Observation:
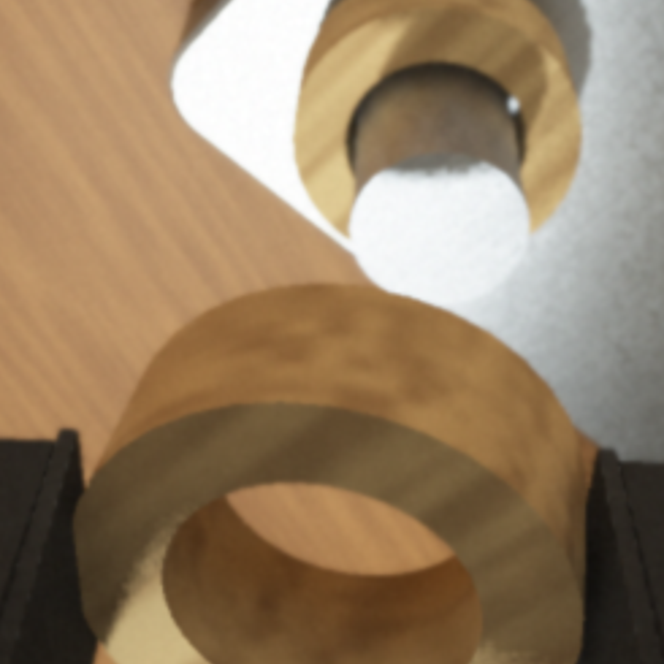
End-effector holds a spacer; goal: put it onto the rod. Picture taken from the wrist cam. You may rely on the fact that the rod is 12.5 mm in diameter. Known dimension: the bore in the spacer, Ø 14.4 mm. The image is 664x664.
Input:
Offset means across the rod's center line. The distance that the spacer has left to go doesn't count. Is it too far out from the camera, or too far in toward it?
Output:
Too far in toward the camera, 4 mm.

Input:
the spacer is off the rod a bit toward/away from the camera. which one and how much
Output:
toward, 4 mm

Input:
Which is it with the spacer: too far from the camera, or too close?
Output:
Too close to the camera, 4 mm.

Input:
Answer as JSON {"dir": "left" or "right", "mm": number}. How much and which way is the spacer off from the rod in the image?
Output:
{"dir": "left", "mm": 5}

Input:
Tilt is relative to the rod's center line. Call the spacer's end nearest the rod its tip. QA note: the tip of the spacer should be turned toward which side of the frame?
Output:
Left

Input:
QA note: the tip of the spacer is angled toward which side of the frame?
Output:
Right
